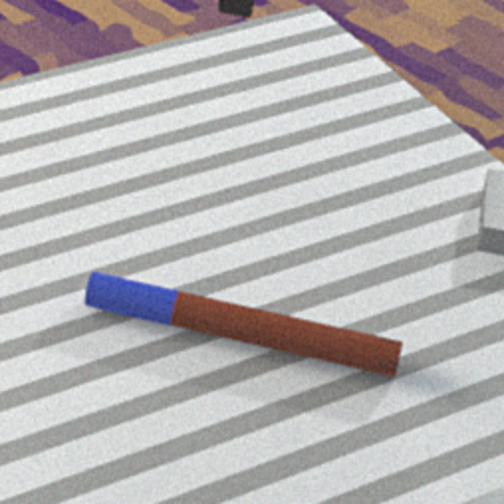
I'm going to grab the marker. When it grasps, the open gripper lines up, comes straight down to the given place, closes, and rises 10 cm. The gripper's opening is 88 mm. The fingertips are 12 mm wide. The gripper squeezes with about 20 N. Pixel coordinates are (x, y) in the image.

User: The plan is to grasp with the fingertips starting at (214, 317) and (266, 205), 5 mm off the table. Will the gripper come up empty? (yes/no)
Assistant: yes
